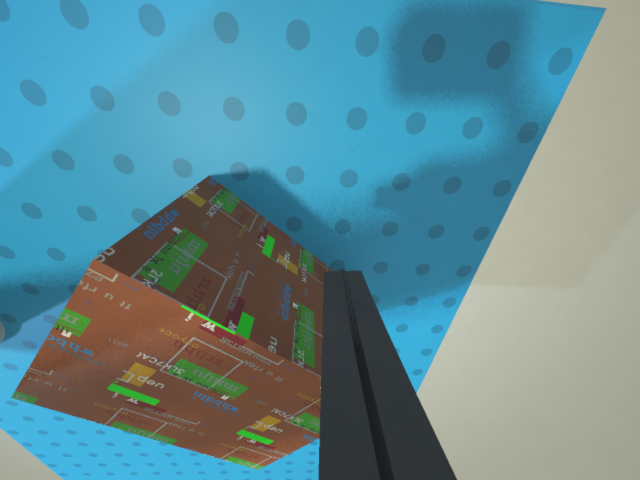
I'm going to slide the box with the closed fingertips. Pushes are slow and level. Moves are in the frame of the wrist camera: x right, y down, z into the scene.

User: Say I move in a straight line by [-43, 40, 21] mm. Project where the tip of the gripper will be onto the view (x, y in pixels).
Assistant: [246, 358]

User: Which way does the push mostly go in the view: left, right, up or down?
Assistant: left

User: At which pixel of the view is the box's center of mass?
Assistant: [233, 323]

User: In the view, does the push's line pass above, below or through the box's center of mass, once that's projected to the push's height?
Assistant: Through it

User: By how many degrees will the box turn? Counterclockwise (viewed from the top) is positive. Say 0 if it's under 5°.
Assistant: 0

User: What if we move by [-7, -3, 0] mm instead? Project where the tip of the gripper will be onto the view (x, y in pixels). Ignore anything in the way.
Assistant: [322, 274]

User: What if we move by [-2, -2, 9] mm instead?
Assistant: [335, 273]
